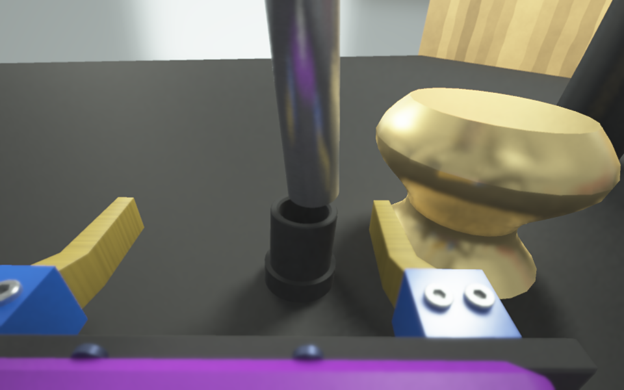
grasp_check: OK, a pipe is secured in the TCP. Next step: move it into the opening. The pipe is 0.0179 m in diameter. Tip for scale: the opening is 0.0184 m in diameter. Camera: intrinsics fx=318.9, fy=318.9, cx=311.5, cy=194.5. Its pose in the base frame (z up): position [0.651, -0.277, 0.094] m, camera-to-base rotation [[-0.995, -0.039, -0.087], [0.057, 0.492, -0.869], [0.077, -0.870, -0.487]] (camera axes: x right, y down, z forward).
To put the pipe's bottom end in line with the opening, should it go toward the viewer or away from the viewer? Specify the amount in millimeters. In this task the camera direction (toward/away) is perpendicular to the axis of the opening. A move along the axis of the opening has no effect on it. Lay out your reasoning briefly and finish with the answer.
Tip at [313, 190], opening at [304, 208]
Gap along the axis ≈ 7.7 mm
Pushed straight in, it lands at [311, 209]
Its miss has a component of 0.7 px toward the viewer
Scale that way ≈ 1.45 px/mm
Offset = 0.7 / 1.45 = 0.5 mm
Final answer: Away, 0.5 mm

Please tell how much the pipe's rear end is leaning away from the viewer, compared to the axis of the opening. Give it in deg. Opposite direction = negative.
-10

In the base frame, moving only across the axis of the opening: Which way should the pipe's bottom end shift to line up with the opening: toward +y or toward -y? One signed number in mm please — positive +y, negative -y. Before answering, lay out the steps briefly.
Move to the right ≈ -2.7 mm, along [-1.00, 0.09, 0.00]
Move away from the viewer ≈ 0.5 mm, along [-0.09, -1.00, 0.00]
y: -2.7 × 0.09 + 0.5 × -1.0 = -0.7 mm
Final answer: -0.7

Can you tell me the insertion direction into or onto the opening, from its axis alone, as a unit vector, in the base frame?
[0.00, 0.00, -1.00]

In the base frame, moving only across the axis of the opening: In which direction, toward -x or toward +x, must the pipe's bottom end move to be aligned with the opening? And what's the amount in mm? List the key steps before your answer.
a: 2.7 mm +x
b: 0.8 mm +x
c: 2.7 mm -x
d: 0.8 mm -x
Move to the right ≈ -2.7 mm, along [-1.00, 0.09, 0.00]
Move away from the viewer ≈ 0.5 mm, along [-0.09, -1.00, 0.00]
x: -2.7 × -1.0 + 0.5 × -0.09 = 2.7 mm
Final answer: a

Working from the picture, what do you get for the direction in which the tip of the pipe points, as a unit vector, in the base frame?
[-0.13, -0.16, -0.98]

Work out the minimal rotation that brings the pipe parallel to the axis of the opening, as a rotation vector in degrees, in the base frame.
[10, -8, 0]

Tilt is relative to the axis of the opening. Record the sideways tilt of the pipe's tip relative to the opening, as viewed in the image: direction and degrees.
Right, 7°

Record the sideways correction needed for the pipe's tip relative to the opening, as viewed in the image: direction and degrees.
Left, 7°
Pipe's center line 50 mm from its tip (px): [304, 34]
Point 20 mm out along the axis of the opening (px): [308, 156]
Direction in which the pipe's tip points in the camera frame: [0.05, 0.77, 0.63]
